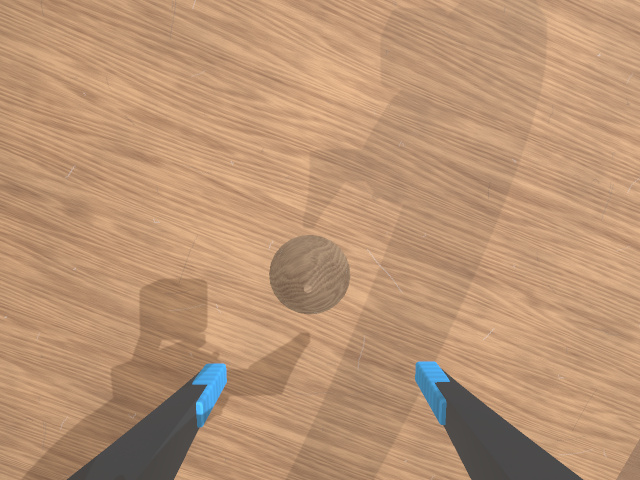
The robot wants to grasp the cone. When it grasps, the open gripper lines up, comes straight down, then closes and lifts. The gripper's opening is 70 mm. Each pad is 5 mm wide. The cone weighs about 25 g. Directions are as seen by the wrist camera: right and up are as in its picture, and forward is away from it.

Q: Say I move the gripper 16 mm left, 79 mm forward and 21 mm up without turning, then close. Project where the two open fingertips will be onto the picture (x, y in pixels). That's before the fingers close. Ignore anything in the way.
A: (245, 283) and (349, 282)

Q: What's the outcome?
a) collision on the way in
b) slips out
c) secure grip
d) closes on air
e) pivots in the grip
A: b

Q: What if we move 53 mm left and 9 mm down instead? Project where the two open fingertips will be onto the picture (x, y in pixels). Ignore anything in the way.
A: (86, 397) and (274, 395)

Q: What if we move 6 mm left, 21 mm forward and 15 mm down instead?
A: (229, 384) and (385, 382)

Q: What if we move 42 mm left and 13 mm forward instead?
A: (137, 357) and (303, 356)

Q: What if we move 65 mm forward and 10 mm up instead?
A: (264, 303) and (377, 302)

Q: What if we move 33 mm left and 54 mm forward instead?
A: (202, 325) and (323, 324)

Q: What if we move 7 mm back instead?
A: (219, 383) and (422, 381)

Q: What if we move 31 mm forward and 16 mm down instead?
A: (249, 374) and (392, 372)
